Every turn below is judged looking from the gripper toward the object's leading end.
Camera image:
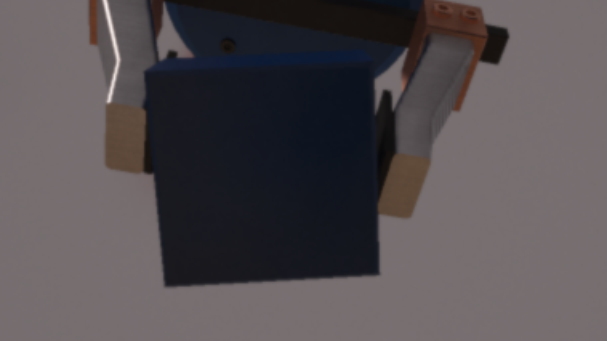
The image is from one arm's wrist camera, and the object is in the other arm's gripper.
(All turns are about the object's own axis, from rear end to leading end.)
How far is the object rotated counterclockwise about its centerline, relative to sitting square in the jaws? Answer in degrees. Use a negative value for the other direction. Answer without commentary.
-13
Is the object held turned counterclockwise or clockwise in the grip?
Clockwise
